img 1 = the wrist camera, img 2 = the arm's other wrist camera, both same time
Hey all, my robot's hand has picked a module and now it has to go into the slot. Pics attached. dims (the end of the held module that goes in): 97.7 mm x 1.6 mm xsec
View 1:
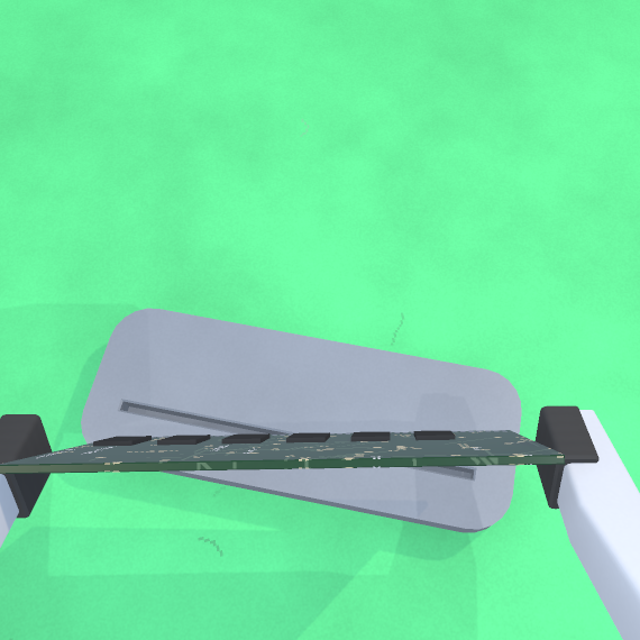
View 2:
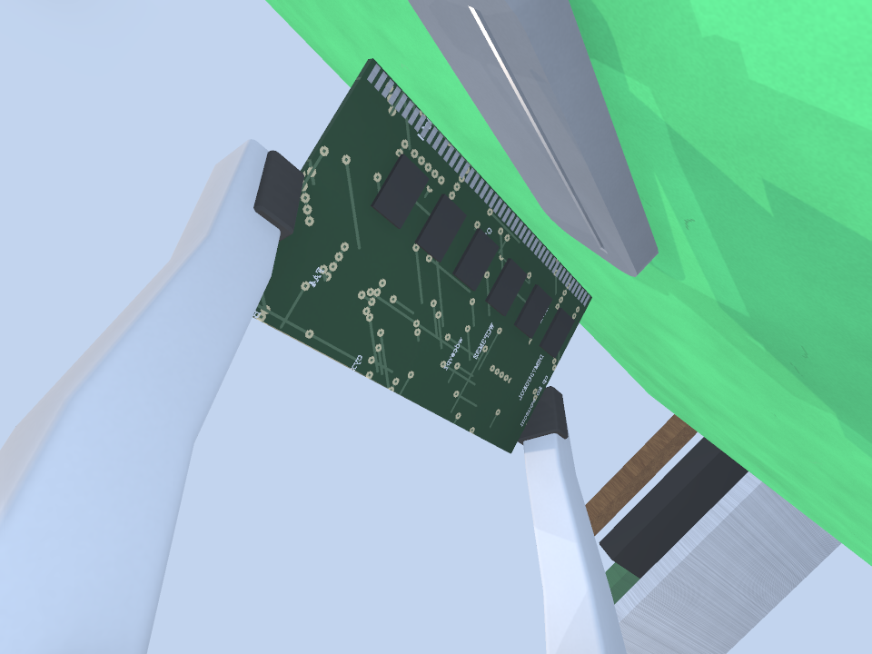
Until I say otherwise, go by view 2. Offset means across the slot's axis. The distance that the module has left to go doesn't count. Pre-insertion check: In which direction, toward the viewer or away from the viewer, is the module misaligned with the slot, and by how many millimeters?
Toward the viewer, 6.5 mm
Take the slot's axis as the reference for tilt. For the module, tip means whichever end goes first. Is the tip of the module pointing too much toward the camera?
No
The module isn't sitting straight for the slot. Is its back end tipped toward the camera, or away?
Toward
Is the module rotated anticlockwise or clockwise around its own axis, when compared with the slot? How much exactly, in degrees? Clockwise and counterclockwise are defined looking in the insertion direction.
Anticlockwise, 12°
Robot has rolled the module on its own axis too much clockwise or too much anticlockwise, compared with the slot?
anticlockwise
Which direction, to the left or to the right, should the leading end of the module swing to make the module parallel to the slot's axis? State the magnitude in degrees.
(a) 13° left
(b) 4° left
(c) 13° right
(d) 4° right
c
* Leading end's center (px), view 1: (311,436)
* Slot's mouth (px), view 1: (294,439)
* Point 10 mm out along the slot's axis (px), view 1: (290,430)
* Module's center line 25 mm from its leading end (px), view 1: (299,447)
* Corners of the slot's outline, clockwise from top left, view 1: (128,401), (468,468), (467,477), (125,410)
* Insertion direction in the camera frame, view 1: [-0.01, 0.40, 0.92]
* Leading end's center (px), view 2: (506,205)
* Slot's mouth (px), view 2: (557,163)
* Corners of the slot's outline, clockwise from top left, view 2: (474,15), (483,19), (605,250), (599,246)
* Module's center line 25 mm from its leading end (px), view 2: (458,292)
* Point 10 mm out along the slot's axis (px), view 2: (530,193)
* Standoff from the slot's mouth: 0.0173 m
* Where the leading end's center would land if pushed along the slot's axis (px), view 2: (554,151)
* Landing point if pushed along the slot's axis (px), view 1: (316,451)
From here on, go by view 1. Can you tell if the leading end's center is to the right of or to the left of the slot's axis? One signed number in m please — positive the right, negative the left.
0.0061
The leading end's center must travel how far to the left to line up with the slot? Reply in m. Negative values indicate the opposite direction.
0.0061
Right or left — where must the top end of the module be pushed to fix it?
It must be pushed to the right.
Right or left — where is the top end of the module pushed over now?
It is pushed over to the left.
